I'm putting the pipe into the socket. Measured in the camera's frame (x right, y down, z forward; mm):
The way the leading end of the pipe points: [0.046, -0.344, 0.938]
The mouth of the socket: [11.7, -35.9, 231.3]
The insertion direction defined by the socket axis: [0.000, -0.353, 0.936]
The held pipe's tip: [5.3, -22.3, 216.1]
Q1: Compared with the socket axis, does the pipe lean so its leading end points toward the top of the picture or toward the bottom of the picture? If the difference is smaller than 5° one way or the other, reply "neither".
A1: neither
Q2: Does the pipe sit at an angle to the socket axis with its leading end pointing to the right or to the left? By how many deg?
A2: 2.6° right
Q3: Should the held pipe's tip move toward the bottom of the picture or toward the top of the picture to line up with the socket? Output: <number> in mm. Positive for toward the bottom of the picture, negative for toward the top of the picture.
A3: -7.4
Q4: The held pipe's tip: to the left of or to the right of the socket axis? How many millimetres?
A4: 6.5 mm left
